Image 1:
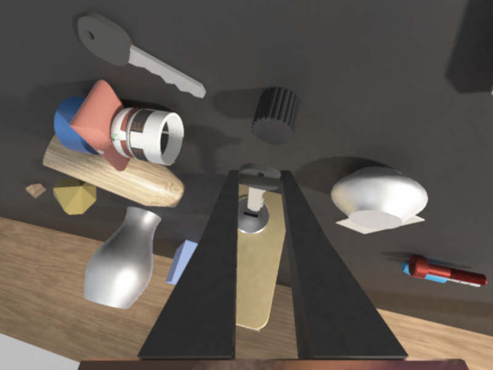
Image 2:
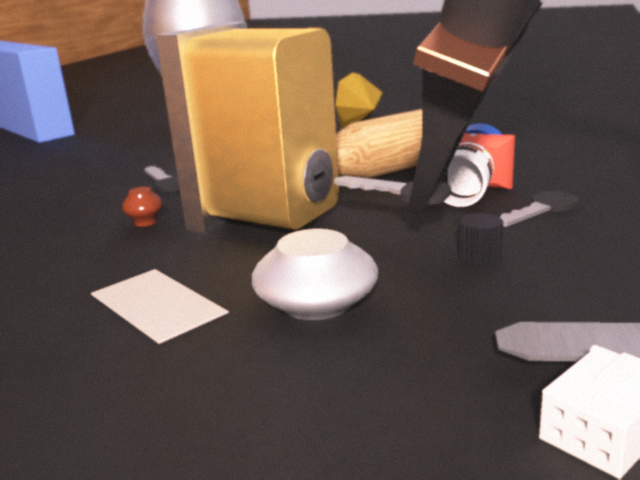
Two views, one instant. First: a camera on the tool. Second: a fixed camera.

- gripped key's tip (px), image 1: (254, 209)
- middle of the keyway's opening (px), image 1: (250, 214)
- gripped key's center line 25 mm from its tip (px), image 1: (257, 192)
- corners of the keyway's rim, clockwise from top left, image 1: (244, 210), (258, 214), (257, 218), (243, 214)
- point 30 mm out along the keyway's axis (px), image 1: (255, 197)
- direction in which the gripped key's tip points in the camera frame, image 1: [-0.03, 0.43, 0.90]
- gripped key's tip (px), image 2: (335, 180)
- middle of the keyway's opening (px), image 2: (319, 175)
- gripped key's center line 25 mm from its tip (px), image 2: (387, 187)
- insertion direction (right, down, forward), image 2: [-0.85, -0.15, 0.51]
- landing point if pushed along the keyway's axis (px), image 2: (317, 178)
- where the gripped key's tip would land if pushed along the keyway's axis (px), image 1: (253, 214)
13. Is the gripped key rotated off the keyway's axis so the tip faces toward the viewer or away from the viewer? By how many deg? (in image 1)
toward, 1 degree
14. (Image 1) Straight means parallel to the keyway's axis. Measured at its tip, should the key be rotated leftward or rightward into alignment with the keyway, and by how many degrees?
Leftward, 3°
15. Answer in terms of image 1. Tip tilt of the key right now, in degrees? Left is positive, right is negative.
-3°
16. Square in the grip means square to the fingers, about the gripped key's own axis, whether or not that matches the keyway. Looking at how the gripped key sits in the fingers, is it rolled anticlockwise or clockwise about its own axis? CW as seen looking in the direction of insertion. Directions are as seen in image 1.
clockwise
